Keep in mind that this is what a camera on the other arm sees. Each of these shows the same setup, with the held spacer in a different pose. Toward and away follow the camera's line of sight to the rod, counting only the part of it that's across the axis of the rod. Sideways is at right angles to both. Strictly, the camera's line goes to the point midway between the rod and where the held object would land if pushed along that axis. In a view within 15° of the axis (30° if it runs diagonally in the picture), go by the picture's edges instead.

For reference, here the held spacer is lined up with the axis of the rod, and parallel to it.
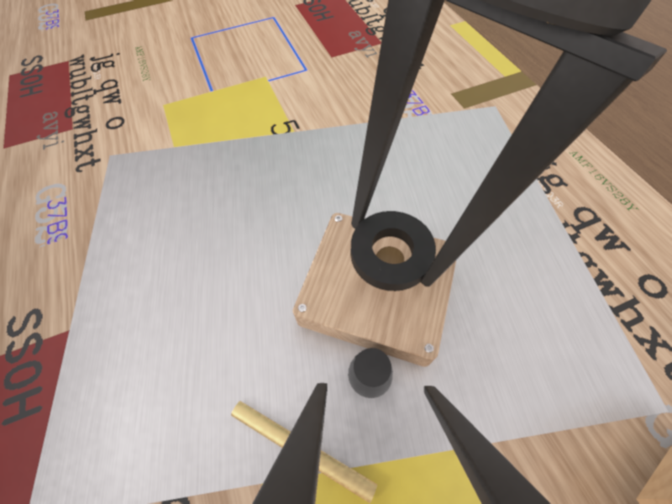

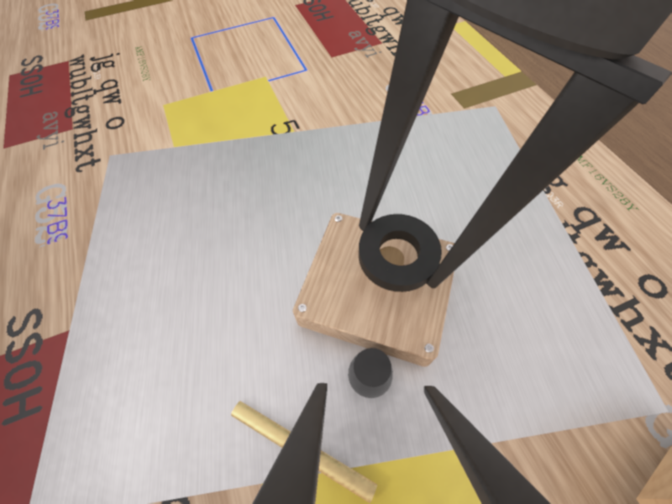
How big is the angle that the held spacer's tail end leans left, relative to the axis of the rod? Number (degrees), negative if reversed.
0

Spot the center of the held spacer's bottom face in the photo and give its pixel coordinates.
(397, 255)

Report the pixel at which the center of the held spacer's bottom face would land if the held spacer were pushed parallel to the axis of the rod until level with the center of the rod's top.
(397, 255)

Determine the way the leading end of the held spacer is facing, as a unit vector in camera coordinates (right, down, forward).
[0.03, 0.49, 0.87]

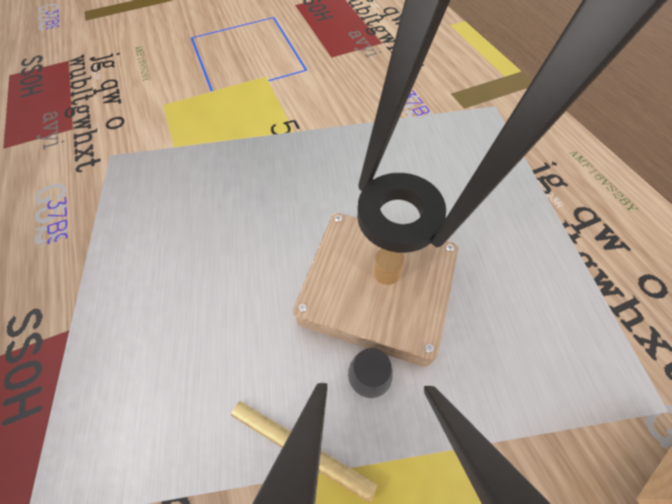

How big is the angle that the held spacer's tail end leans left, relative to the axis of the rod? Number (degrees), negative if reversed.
0

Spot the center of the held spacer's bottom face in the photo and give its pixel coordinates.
(399, 216)

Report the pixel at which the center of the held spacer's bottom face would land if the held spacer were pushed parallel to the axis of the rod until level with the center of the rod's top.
(394, 237)

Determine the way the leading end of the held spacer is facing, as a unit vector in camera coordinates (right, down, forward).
[0.03, 0.49, 0.87]

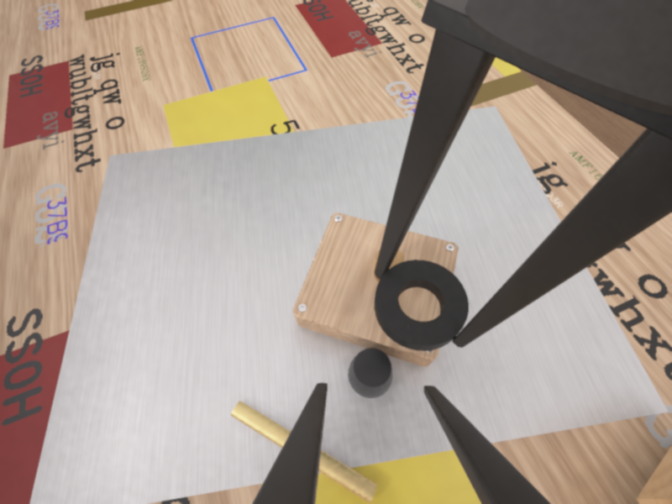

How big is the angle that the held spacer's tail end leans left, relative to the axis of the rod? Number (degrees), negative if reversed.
+2

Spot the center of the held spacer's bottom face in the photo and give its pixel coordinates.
(418, 306)

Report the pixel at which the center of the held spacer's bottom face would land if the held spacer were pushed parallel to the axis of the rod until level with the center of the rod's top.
(416, 310)

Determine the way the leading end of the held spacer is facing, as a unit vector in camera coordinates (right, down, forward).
[0.05, 0.51, 0.86]

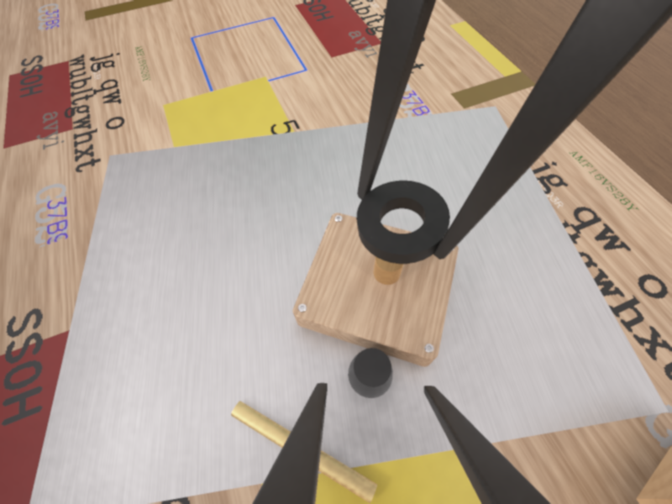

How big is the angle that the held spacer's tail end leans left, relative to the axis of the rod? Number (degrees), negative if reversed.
+6

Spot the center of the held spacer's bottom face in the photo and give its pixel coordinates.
(401, 225)

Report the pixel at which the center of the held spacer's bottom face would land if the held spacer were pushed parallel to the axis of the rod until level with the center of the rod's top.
(395, 250)

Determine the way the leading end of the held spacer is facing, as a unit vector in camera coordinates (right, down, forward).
[0.13, 0.51, 0.85]

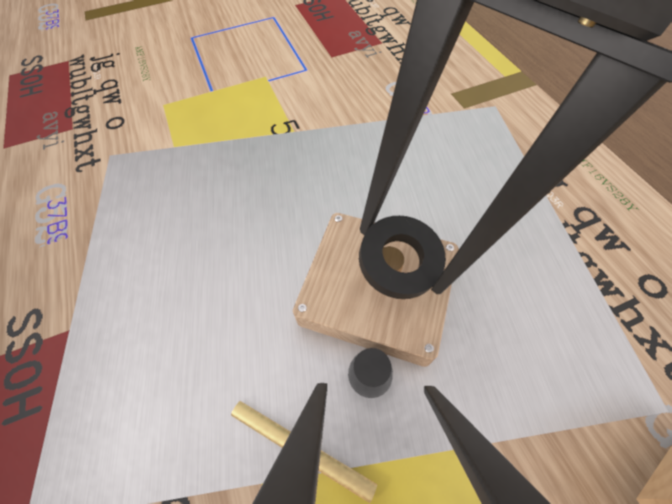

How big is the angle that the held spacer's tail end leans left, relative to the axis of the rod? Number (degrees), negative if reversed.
-7

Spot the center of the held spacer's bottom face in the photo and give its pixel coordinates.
(399, 259)

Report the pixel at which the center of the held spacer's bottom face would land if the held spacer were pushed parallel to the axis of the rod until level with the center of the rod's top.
(397, 264)

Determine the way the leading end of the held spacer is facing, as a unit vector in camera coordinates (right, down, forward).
[-0.07, 0.41, 0.91]

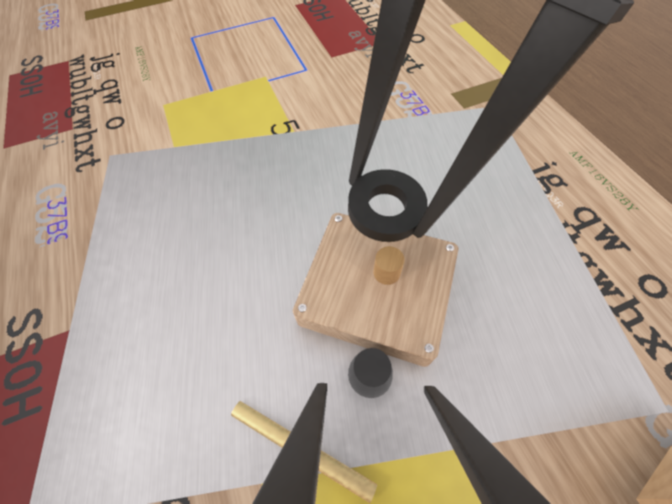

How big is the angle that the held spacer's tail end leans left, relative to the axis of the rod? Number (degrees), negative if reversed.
-2

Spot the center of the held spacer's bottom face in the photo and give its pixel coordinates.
(385, 209)

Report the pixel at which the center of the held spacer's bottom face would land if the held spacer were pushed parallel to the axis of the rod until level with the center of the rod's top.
(384, 216)

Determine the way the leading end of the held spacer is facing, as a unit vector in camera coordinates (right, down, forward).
[0.00, 0.47, 0.88]

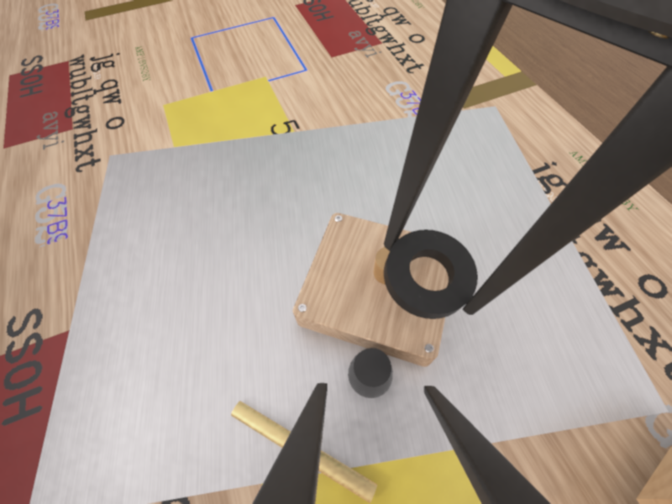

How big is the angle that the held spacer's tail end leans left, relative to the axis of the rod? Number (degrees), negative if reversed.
-5

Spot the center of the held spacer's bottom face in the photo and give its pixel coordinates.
(426, 276)

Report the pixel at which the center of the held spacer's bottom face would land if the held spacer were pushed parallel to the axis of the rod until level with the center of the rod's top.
(422, 285)

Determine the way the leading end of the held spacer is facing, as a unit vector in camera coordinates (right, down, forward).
[-0.04, 0.44, 0.90]
